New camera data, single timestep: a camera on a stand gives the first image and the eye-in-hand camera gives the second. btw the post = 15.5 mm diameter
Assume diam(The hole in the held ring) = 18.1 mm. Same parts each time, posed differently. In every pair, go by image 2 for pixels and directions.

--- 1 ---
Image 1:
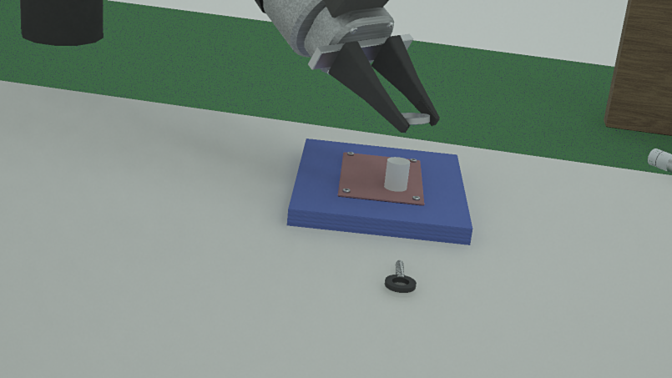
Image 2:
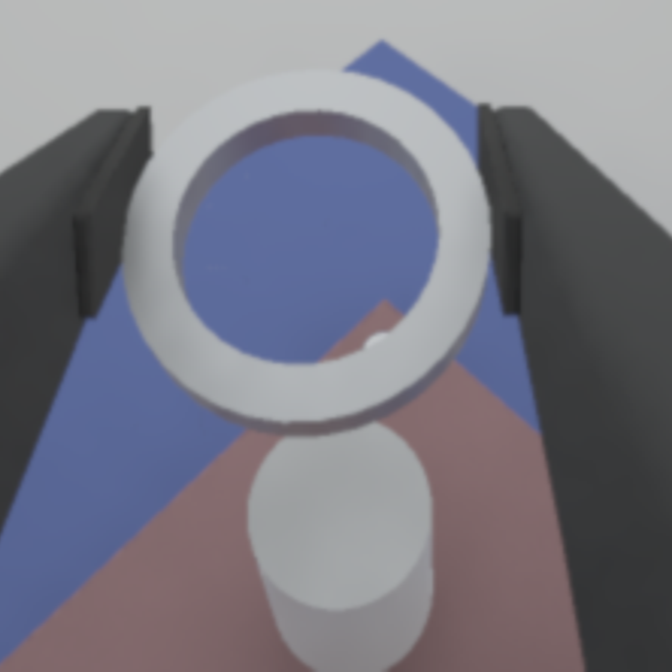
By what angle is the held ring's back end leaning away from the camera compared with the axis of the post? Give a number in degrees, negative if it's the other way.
-9
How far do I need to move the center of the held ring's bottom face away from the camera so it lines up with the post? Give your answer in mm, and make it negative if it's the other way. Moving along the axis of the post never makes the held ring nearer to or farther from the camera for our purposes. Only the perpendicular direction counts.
-6.2
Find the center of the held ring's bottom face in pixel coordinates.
[311, 251]

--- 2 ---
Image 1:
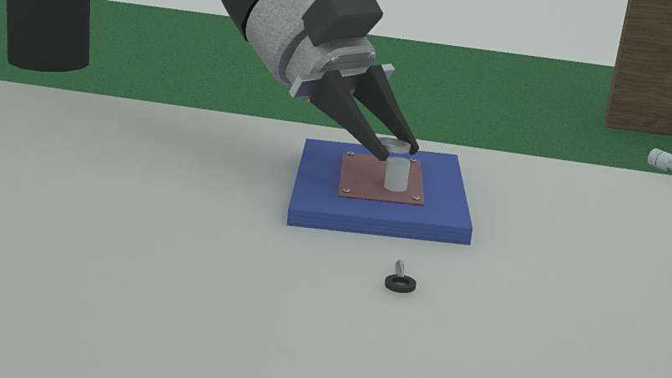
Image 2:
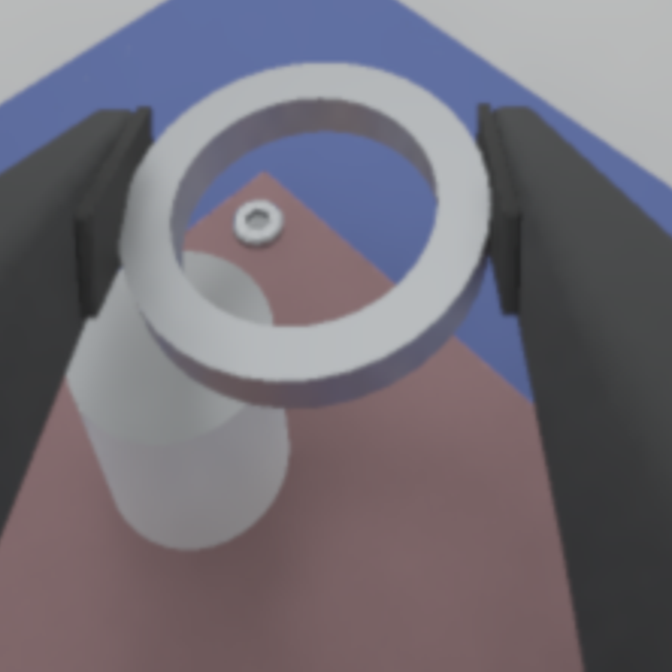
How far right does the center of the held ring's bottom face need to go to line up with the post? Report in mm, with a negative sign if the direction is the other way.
-11.1
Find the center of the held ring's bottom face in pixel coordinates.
[311, 235]

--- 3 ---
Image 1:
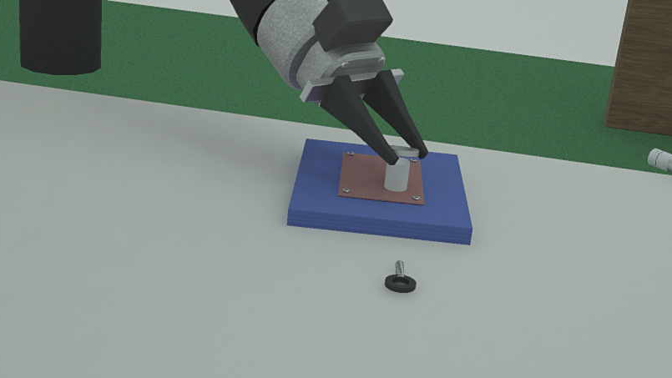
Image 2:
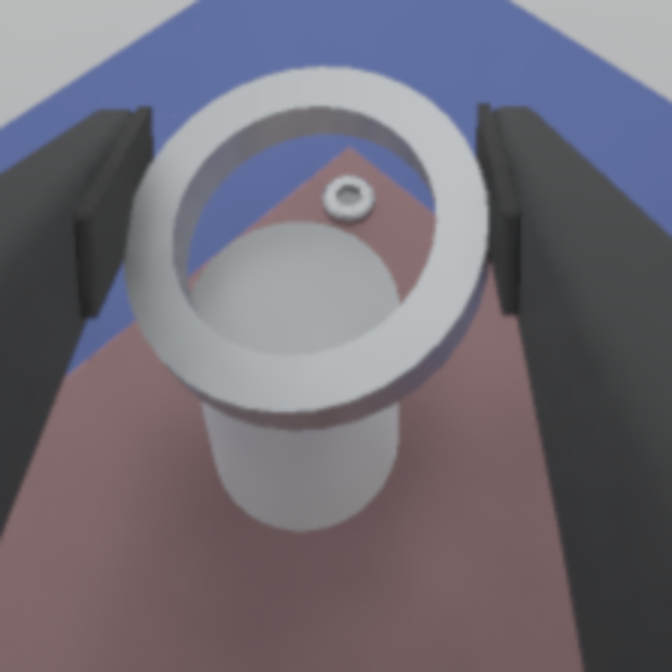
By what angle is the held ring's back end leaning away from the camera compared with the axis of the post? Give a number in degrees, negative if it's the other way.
-7
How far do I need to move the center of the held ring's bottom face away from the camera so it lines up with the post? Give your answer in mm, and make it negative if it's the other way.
-1.6
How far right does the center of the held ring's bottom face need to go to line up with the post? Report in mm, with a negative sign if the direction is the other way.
-1.9
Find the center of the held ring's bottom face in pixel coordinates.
[314, 247]
